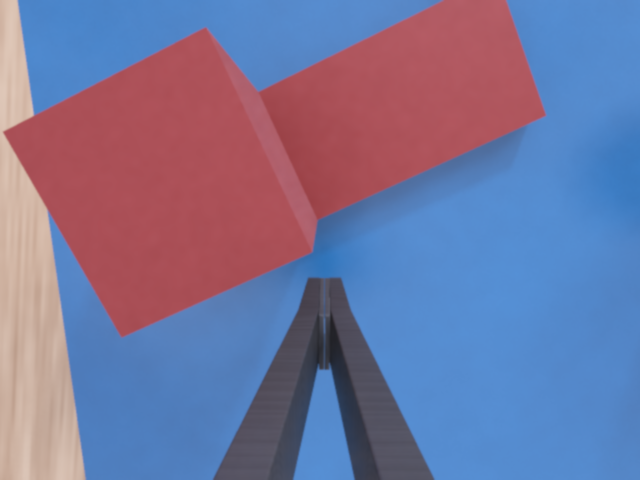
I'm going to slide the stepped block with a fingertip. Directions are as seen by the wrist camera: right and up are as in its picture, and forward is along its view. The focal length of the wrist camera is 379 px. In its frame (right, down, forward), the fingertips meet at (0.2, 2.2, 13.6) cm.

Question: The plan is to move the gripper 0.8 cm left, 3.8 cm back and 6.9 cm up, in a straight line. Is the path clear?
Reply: No.
